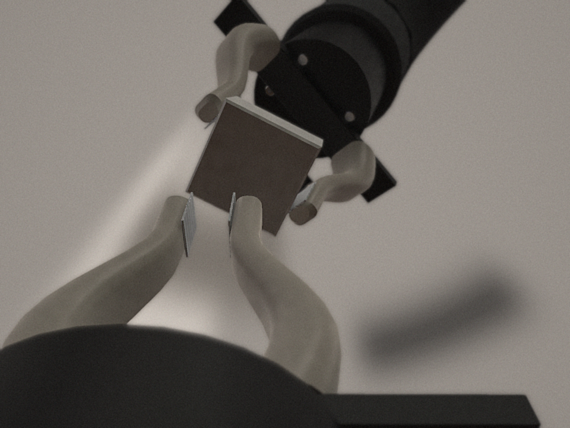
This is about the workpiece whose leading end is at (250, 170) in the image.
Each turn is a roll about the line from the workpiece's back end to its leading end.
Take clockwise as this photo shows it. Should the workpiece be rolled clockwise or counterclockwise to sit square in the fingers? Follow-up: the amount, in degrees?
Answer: Clockwise, 23 degrees
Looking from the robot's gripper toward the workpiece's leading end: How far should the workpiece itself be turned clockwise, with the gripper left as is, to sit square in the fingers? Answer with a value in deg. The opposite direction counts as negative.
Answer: -23
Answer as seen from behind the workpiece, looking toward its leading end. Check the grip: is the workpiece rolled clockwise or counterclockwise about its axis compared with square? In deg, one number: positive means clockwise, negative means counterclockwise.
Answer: 23
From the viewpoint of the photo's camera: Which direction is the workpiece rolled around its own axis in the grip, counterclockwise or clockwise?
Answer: Counterclockwise
